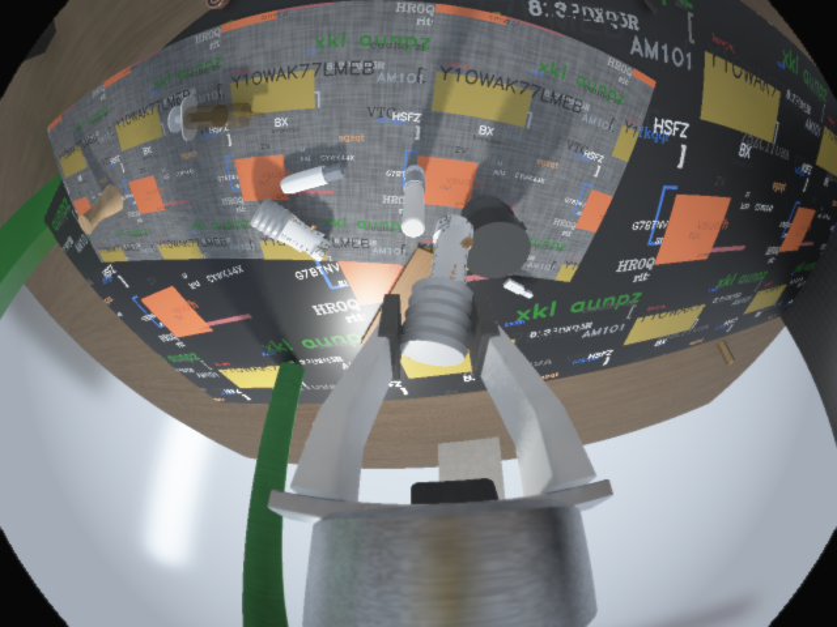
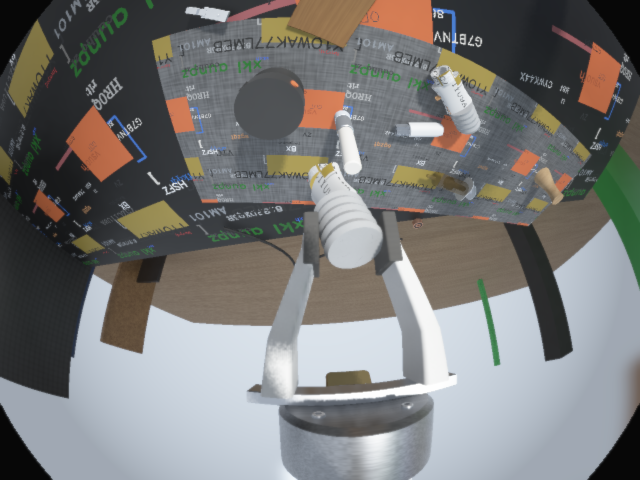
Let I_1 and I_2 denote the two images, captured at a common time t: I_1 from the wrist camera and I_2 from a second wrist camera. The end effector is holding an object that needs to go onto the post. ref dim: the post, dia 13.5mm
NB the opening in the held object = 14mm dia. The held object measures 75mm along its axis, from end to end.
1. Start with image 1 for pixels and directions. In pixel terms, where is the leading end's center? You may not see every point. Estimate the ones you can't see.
(454, 228)
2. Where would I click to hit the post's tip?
(413, 228)
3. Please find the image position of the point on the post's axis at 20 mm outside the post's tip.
(412, 248)
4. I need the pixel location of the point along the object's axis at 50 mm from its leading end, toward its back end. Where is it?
(441, 304)
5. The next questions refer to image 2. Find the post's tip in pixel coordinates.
(352, 168)
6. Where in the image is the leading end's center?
(321, 176)
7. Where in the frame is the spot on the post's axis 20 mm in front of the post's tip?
(356, 187)
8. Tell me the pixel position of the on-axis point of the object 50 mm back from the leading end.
(341, 217)
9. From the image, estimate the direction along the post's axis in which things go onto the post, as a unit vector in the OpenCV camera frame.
[-0.02, -0.84, 0.54]
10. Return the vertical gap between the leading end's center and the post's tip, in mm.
4.8 mm
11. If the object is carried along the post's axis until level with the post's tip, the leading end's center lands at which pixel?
(321, 171)
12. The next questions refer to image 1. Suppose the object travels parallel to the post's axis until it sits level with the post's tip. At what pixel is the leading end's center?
(453, 223)
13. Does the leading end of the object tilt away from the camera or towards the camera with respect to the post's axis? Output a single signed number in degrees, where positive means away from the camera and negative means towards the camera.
-12
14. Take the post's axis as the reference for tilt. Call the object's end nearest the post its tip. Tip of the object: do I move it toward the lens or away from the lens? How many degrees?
Away from the lens, 12°
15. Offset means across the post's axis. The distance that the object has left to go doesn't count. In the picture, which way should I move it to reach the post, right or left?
left
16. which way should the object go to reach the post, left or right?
left
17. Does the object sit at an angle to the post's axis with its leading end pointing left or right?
right
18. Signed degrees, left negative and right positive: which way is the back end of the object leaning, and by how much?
-13°
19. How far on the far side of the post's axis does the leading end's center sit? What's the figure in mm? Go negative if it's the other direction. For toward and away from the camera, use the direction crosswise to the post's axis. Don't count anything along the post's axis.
-1.0
